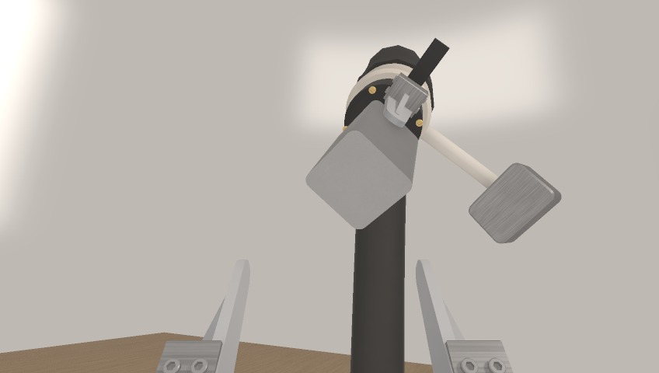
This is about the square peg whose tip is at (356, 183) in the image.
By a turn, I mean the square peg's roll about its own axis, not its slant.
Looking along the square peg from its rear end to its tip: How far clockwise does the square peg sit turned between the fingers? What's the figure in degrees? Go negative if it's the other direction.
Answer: -9
